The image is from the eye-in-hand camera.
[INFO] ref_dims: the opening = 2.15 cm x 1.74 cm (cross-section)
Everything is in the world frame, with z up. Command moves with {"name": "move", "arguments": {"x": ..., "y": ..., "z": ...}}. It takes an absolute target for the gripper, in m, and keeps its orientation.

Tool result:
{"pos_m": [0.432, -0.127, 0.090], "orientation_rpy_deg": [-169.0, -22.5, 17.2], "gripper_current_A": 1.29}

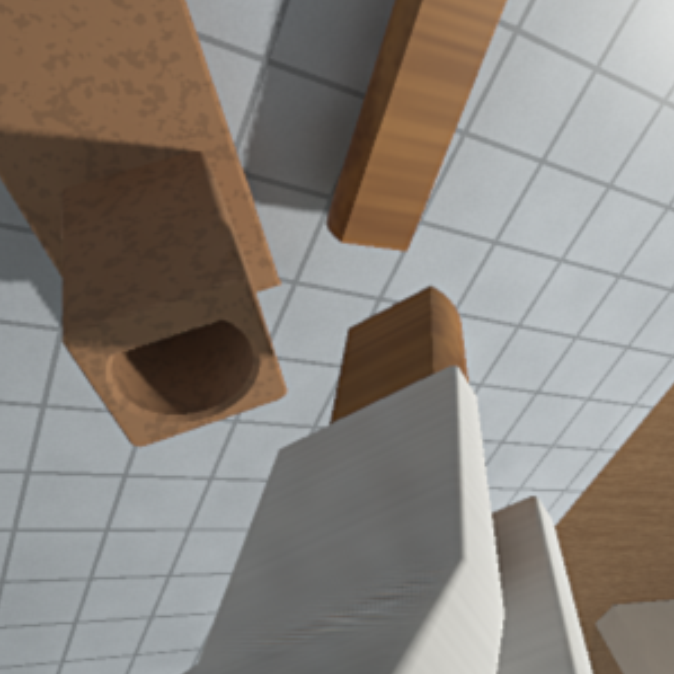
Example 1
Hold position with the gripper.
{"name": "move", "arguments": {"x": 0.432, "y": -0.127, "z": 0.090}}
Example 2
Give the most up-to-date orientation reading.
[-169.0, -22.5, 17.2]
